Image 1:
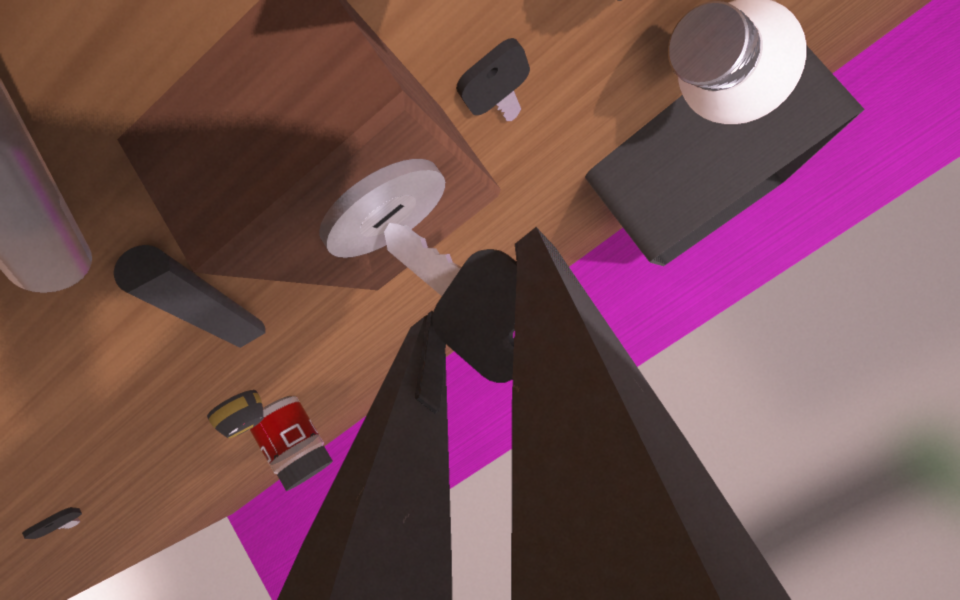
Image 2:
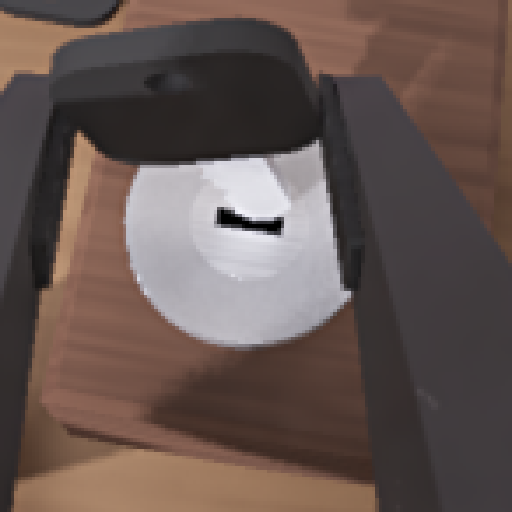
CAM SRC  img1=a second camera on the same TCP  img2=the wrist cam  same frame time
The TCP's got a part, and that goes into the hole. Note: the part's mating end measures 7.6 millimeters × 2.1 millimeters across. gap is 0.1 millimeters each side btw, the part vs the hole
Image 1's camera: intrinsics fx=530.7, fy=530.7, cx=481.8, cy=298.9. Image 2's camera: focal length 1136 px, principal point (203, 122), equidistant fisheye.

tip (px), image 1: (389, 227)
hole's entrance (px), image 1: (388, 216)
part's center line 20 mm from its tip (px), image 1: (458, 285)
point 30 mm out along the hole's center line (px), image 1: (467, 333)
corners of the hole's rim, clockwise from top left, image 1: (371, 226), (400, 203), (404, 205), (376, 228)
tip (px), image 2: (264, 210)
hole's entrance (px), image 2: (249, 221)
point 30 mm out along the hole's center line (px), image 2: (262, 119)
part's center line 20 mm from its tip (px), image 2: (218, 141)
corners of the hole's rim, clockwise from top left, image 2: (217, 206), (284, 217), (281, 237), (214, 225)
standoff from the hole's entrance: 2 mm
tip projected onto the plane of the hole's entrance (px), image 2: (263, 214)
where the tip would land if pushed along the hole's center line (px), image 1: (385, 221)

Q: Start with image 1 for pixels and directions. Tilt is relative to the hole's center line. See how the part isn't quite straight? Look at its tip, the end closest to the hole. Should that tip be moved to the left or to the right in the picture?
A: Right

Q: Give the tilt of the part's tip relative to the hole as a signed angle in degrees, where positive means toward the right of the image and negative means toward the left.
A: -15°

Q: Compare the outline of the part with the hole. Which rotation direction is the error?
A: Counterclockwise

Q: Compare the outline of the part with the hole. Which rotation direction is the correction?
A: Clockwise

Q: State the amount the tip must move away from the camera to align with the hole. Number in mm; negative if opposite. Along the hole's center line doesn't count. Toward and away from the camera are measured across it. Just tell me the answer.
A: -1

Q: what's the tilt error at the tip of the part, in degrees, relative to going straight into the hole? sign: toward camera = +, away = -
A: -5°
